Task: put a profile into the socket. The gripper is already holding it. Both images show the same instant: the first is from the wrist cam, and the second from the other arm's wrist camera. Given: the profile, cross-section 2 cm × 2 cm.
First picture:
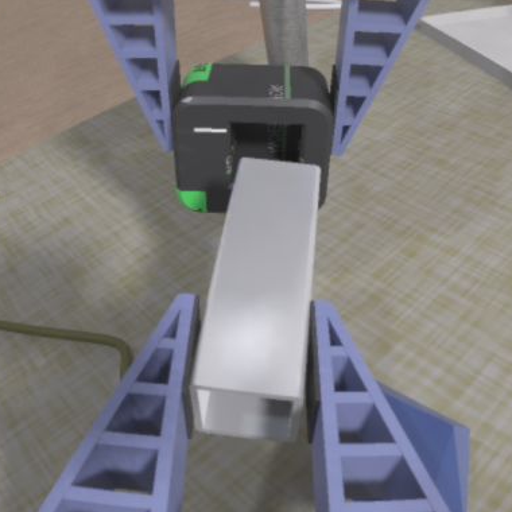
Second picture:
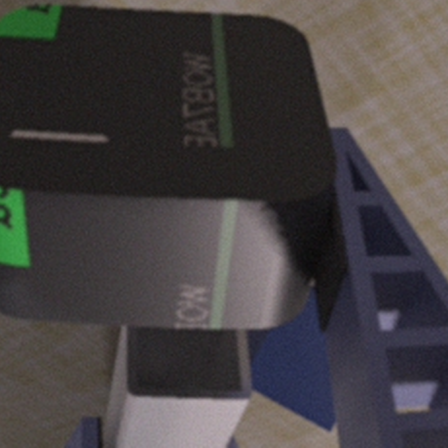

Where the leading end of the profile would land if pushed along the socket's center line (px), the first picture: (278, 146)
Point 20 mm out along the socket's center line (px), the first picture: (263, 197)
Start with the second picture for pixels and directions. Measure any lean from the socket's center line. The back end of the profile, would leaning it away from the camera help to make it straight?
No
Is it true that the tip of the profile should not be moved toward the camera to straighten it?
Yes
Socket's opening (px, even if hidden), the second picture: (170, 236)
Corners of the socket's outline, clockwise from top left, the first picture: (229, 125), (302, 127), (298, 187), (230, 185)
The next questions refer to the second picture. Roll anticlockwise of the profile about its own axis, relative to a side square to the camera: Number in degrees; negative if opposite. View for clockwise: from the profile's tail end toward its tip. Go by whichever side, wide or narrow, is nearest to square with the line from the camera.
-17
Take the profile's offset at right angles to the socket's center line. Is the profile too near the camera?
Yes
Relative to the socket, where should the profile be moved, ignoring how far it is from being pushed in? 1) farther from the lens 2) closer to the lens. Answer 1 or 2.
1
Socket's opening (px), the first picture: (265, 157)
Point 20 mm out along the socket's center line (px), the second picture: (165, 317)
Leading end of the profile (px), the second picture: (187, 345)
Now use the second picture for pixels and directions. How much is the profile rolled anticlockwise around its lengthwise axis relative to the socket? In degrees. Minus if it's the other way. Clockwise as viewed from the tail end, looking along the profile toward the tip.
-2
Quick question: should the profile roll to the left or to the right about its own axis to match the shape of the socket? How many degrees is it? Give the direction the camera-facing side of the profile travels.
Left, 2°
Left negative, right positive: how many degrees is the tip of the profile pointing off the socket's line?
6°
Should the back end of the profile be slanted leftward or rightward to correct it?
It should be slanted rightward.
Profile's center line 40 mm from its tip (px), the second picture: (159, 435)
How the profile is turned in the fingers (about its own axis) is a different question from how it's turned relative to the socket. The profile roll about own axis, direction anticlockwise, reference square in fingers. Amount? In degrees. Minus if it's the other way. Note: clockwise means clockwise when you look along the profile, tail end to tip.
0
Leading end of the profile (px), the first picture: (277, 192)
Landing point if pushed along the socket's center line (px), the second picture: (196, 255)
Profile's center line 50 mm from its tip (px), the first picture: (252, 361)
